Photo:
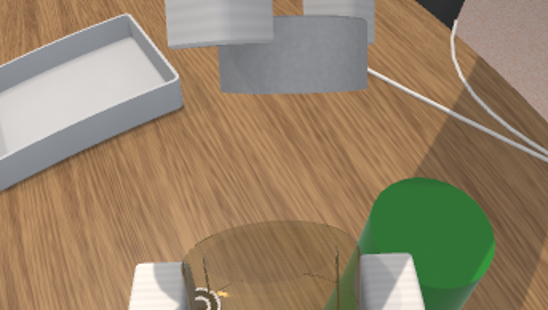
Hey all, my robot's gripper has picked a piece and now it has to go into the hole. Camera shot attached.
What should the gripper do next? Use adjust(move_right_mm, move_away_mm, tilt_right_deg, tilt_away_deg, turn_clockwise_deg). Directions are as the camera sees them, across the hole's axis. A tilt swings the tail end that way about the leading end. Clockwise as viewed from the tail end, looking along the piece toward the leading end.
adjust(-6.3, -1.0, -3, 0, 0)
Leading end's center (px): (293, 86)
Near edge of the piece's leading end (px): (297, 93)
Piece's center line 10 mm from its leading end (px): (291, 24)
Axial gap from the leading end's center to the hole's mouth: 27.4 mm
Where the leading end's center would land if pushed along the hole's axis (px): (305, 246)
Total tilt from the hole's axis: 3.0°
